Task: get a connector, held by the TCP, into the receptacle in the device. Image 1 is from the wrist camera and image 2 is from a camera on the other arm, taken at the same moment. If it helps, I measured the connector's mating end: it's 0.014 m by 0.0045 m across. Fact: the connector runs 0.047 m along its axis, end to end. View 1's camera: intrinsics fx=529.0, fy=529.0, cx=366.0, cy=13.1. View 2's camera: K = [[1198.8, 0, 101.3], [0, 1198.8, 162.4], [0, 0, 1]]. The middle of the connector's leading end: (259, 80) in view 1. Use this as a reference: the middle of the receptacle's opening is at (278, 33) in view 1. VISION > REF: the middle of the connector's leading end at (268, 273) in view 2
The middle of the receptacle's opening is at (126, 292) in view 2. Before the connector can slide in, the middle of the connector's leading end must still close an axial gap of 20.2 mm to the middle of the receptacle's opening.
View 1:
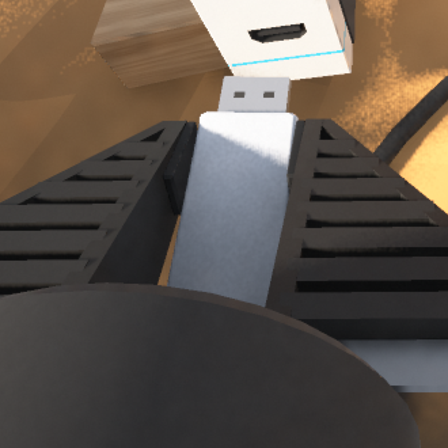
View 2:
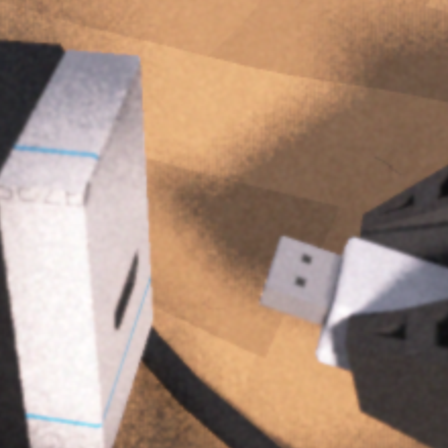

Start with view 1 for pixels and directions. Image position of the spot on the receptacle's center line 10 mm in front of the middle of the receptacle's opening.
(273, 64)

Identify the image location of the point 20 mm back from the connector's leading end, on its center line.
(245, 173)

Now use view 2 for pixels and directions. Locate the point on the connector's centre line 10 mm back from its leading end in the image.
(339, 297)

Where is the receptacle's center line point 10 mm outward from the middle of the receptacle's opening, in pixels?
(195, 301)

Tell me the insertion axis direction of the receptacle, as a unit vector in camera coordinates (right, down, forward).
[-0.97, -0.10, 0.23]

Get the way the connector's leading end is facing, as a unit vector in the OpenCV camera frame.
[-0.94, -0.32, 0.15]

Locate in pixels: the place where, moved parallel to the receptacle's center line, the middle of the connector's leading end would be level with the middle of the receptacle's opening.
(124, 256)

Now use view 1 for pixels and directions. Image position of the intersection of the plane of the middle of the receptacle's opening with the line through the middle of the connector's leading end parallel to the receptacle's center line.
(271, 15)

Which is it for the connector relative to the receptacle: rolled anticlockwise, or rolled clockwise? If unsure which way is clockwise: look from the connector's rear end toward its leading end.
Clockwise

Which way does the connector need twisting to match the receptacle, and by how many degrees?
Counterclockwise, 10°

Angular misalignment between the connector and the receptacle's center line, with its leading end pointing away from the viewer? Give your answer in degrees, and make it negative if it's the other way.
-13

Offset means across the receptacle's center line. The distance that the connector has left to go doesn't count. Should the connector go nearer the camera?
No

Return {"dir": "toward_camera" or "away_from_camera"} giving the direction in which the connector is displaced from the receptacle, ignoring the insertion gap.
{"dir": "toward_camera"}

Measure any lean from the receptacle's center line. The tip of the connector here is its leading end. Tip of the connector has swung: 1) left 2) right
1

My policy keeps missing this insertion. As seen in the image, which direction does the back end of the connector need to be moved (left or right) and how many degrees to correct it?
Left, 2 degrees
